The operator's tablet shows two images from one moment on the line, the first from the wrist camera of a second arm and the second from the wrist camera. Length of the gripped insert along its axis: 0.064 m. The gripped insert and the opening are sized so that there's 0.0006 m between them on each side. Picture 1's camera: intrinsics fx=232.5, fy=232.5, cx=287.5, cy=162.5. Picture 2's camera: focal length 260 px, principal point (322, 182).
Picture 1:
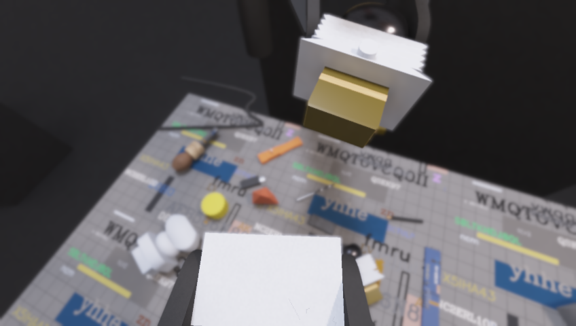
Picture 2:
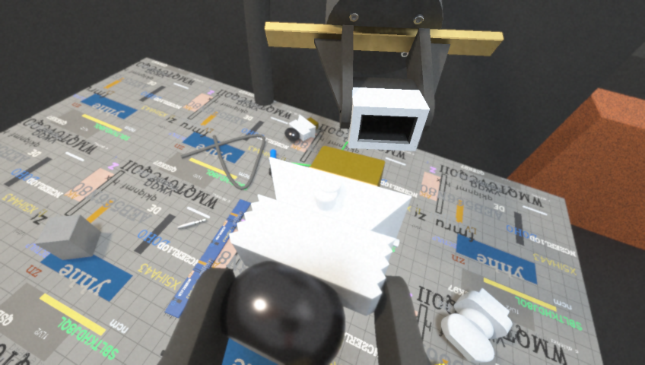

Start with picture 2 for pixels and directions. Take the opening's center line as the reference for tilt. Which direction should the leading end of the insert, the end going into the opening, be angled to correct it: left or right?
left
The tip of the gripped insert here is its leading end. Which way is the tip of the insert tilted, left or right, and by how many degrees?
Right, 21 degrees
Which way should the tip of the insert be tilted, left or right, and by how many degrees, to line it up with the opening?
Left, 21 degrees
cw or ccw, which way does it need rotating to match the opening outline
cw
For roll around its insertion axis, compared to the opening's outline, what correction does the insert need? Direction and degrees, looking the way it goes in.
Clockwise 2°
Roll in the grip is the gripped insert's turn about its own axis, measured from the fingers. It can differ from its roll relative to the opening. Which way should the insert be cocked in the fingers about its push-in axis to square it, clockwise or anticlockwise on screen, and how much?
clockwise, 3°
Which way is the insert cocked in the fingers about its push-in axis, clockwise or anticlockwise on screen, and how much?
anticlockwise, 3°
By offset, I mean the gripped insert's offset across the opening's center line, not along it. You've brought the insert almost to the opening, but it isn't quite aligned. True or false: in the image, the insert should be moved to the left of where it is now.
False
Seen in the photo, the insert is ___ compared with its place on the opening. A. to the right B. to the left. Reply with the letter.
B
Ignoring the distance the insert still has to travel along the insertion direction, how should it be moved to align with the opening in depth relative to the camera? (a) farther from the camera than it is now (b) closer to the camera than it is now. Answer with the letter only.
a
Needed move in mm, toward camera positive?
-11 mm
